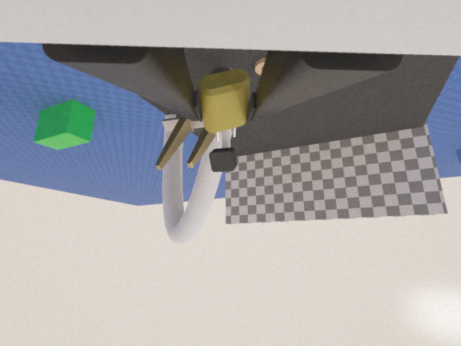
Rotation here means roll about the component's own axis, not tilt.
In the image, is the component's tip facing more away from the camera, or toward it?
Away
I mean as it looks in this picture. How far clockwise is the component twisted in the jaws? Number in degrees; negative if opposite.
-18.4
